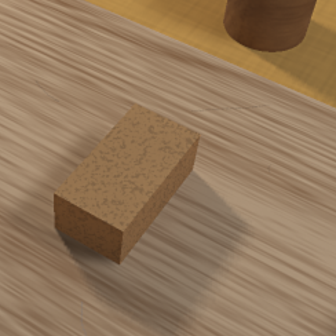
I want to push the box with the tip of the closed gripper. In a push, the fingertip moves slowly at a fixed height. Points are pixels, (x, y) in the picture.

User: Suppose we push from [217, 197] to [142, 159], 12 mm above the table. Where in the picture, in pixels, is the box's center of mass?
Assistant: [127, 180]

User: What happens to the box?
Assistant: It slides, and turns counterclockwise by about 35° (seen from above).
